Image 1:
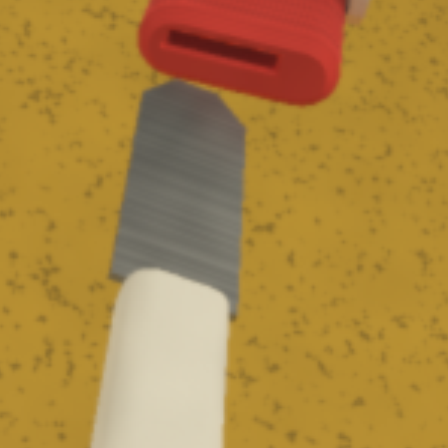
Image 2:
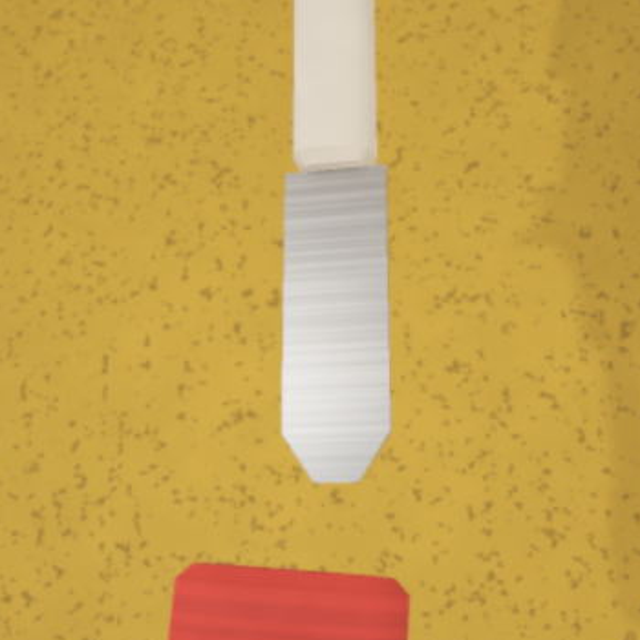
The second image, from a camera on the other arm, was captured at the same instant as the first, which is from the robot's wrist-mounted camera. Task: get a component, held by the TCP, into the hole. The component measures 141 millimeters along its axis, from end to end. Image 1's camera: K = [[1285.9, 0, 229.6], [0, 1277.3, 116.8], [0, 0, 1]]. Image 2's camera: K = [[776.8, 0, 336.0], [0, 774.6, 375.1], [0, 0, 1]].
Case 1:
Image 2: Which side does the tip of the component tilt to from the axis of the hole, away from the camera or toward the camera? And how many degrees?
toward, 0.3°
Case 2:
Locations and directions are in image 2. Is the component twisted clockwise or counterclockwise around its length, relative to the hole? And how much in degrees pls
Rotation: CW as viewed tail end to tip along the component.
clockwise, 11.0°
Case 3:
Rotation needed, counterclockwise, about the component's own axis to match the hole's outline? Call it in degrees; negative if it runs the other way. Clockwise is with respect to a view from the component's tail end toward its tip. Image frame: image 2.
11.0
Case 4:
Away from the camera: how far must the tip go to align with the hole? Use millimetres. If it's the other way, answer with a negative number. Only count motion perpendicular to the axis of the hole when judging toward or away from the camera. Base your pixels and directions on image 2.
0.0
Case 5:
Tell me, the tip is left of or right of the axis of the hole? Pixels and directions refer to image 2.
right
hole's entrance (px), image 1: (221, 51)
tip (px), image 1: (196, 87)
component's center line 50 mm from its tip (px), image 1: (175, 277)
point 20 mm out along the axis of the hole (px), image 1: (207, 108)
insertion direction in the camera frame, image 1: [0.11, -0.51, 0.85]
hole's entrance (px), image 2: (313, 572)
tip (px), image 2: (336, 482)
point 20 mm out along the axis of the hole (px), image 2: (323, 445)
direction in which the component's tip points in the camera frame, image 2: [0.00, 0.98, -0.21]
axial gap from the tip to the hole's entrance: 14.3 mm
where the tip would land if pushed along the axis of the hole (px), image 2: (329, 573)
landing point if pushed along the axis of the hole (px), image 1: (207, 48)
